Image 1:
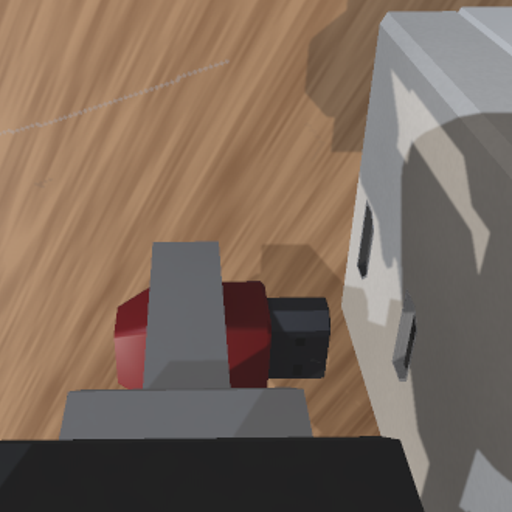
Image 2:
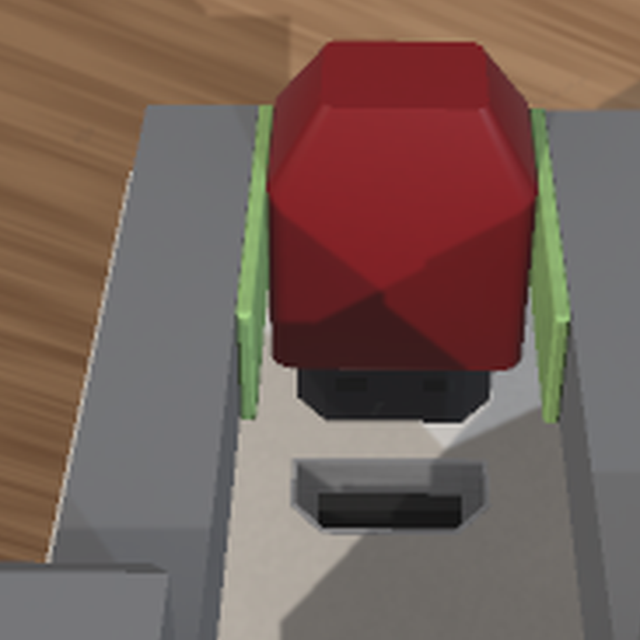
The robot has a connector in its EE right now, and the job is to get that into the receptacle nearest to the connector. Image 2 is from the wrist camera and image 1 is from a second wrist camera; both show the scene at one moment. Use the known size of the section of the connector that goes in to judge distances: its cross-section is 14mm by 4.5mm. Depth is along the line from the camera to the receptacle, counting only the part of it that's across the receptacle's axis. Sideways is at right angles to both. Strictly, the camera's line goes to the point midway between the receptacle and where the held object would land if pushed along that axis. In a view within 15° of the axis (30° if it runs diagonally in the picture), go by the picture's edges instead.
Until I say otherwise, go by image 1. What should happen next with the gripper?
It's lined up and straight, so slide it straight in.
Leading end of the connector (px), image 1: [324, 342]
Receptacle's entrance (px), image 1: [405, 341]
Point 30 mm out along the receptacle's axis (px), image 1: [206, 343]
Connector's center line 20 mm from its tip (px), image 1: [192, 344]
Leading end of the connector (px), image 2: [393, 395]
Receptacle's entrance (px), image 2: [390, 495]
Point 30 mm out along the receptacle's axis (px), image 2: [398, 220]
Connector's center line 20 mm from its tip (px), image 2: [400, 200]
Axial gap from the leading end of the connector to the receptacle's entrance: 12.2 mm
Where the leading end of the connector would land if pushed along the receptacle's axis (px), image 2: [390, 498]
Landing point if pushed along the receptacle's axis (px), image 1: [405, 342]
